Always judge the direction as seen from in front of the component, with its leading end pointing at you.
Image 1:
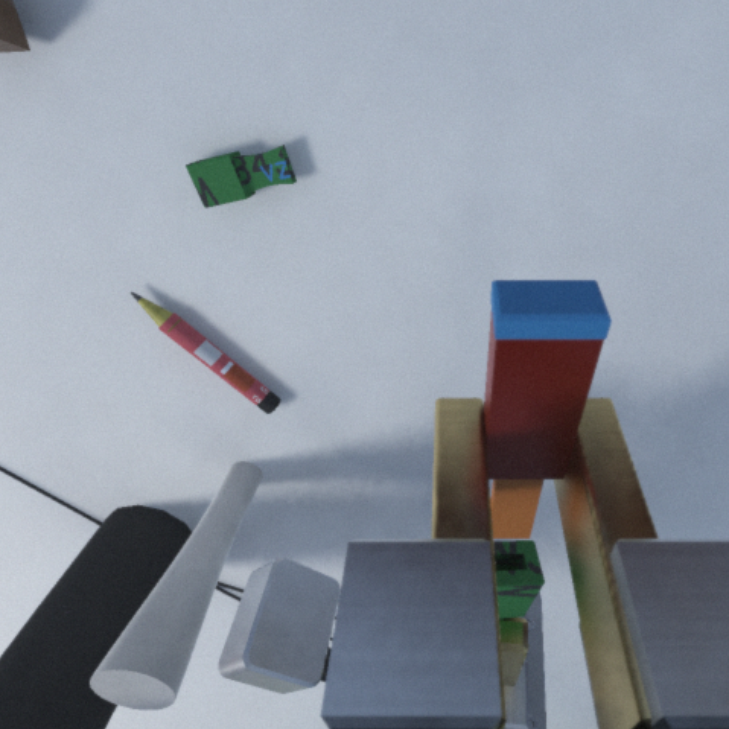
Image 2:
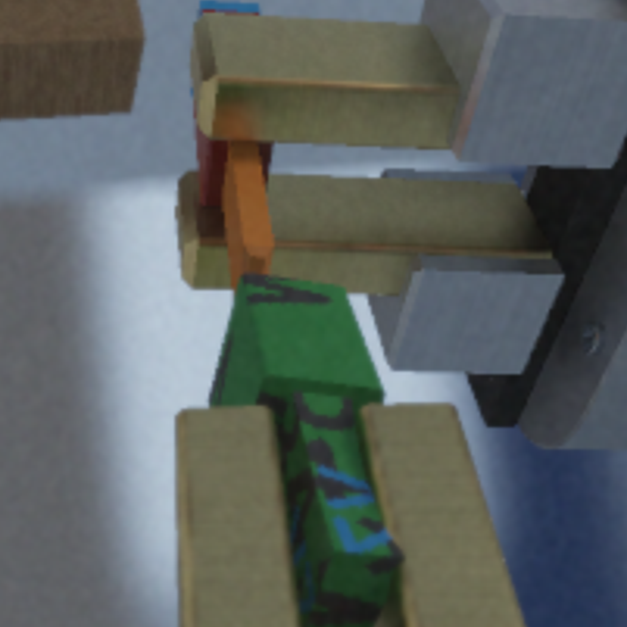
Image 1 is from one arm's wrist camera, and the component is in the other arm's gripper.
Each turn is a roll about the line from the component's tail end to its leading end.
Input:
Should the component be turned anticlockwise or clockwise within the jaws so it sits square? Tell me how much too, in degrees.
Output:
clockwise, 11 degrees
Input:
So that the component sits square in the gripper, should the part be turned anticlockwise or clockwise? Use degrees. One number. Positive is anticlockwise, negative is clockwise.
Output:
-11
